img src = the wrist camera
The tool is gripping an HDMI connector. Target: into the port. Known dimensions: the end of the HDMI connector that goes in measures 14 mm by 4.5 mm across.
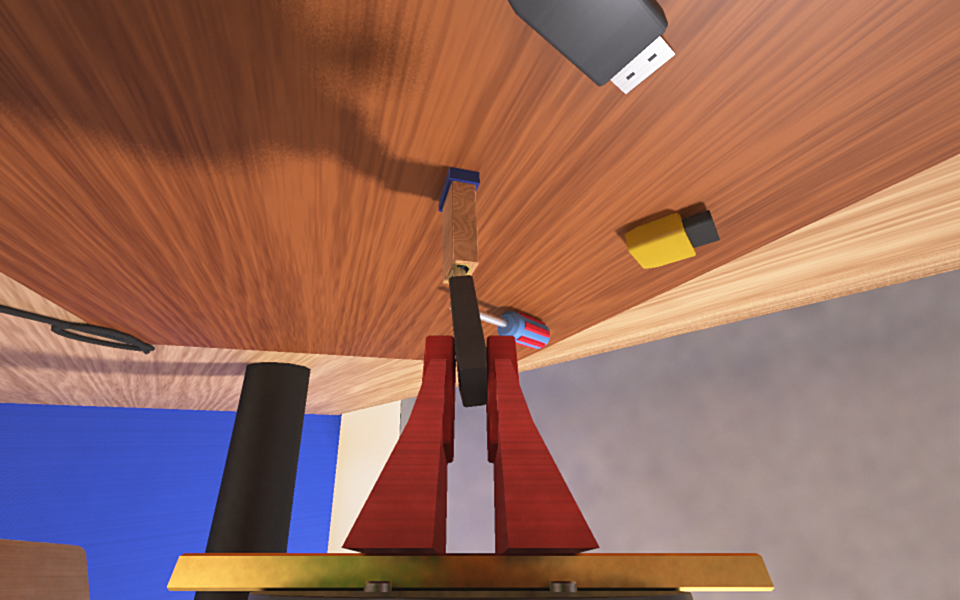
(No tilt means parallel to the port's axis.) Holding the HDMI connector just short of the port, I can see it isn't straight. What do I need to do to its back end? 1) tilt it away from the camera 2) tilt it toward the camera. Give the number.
1
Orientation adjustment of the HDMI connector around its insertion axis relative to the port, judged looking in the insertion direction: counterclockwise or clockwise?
clockwise
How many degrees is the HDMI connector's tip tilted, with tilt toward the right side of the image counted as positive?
-4°
